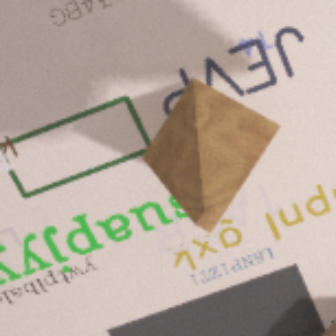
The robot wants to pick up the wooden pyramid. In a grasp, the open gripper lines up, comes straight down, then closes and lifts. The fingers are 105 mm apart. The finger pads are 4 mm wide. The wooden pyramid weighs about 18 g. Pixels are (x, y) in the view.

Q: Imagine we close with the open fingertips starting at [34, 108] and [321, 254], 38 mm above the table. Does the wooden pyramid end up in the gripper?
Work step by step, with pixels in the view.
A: Way in: clear.
The fingers overlap it by 15 mm from their tips.
Width at the pads: 13 mm
Once gripped, the pads press on it about 15° from head-on.
Weight: about 18 g
Center of mass: [210, 161], 0 mm horizontally from the middle of where it's gripped
The pads can hold that.
Answer: Yes.
